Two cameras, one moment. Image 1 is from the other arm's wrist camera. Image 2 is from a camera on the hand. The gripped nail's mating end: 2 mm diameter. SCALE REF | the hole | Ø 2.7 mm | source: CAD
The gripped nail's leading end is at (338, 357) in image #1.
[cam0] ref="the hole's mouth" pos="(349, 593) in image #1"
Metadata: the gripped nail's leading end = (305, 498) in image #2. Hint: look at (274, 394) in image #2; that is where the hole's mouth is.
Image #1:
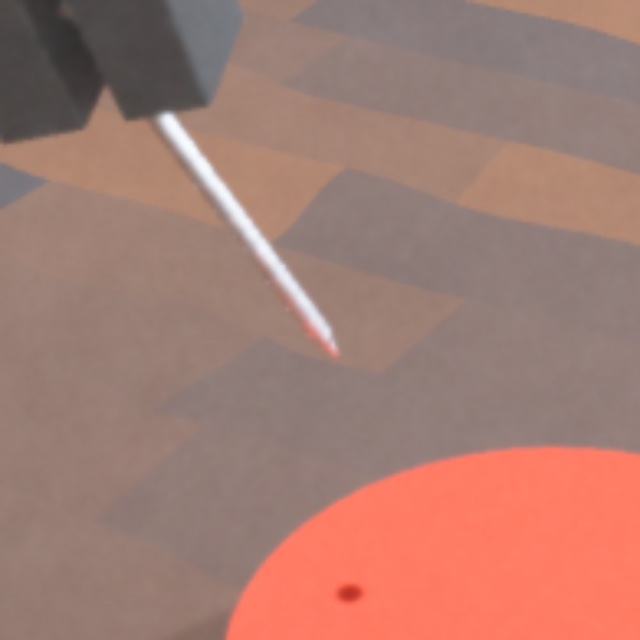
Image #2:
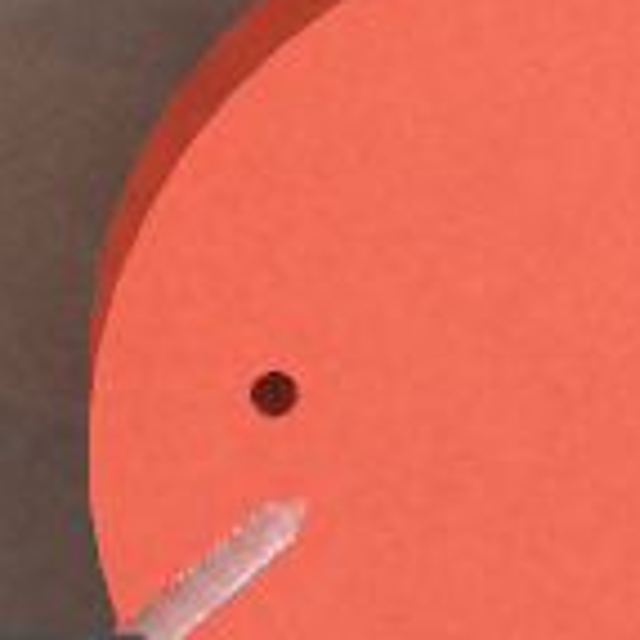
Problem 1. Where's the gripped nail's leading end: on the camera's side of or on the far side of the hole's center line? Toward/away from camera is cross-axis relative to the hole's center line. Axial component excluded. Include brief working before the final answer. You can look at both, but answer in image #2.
Image #2: tip at (305, 498), hole at (274, 394)
Image #1: tip at (338, 357), hole at (349, 593)
Let g be the gap along the axis, d the offset away from image #2's camera, and s the offset to the right in image #2
s ≈ 0.4 mm
In image #2 it looks 5.0 mm out along the axis: 0.3 g + 0.96 d = 5.0
In image #1 it looks 21.1 mm out along the axis: 0.77 g - 0.64 d - 0.06 s = 21.1
Solving: g = 25.2 mm, d = -2.7 mm
Answer: camera's side
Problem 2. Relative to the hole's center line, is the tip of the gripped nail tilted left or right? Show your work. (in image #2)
Tip at (305, 498)
10 mm back along its center line: (205, 584)
If it were straight, that would be at (322, 574)
The difference has a component of 117.1 px left
At about 23.88 px/mm, that's 117.1 / 23.88 = 4.9 mm
Its back end leans asin(4.9 / 10) = 29° that way, so its tip points right
Answer: right
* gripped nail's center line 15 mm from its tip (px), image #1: (242, 229)
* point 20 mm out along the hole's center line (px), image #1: (336, 423)
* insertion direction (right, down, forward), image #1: [-0.01, 0.82, 0.57]
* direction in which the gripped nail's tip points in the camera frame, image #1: [0.48, 0.72, 0.49]
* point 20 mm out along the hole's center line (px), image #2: (300, 514)
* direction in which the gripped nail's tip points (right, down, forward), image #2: [0.26, -0.26, 0.93]
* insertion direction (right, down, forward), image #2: [-0.25, -0.21, 0.94]
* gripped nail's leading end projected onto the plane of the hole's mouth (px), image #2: (271, 348)
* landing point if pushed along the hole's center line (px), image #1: (354, 575)
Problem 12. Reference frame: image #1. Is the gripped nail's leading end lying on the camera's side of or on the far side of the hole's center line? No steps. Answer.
far side
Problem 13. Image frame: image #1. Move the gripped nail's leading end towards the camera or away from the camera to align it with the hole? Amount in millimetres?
2.6 mm towards
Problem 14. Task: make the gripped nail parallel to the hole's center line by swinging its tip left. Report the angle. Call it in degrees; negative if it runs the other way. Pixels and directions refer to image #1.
29
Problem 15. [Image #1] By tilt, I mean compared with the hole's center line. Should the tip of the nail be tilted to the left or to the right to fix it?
The tip should be tilted to the left.
